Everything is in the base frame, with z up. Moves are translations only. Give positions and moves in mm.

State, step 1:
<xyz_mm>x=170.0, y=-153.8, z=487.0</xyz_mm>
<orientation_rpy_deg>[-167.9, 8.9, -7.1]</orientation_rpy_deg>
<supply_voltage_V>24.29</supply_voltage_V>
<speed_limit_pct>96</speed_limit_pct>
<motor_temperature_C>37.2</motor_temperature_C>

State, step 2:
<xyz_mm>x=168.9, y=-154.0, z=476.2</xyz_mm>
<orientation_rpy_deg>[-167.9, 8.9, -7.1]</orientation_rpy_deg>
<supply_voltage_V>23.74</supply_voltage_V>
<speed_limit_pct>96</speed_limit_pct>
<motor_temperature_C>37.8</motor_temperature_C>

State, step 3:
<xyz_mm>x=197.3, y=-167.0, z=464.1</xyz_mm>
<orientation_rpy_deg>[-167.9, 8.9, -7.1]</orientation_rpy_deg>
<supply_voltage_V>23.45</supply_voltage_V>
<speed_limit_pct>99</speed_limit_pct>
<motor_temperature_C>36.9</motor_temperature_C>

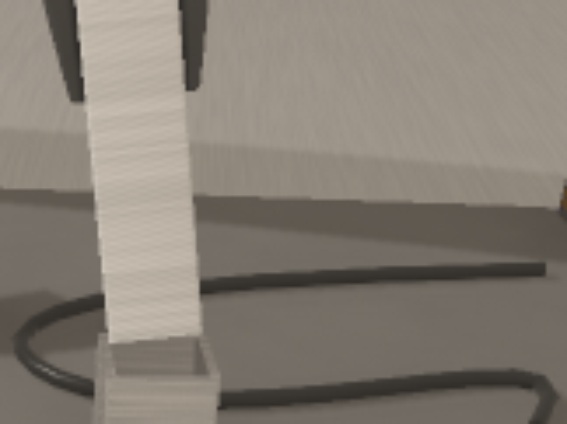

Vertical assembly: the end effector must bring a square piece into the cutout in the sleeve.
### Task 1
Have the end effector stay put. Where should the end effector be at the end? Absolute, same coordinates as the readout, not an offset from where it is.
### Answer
x=197.3, y=-167.0, z=464.1
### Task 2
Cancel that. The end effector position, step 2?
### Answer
x=168.9, y=-154.0, z=476.2
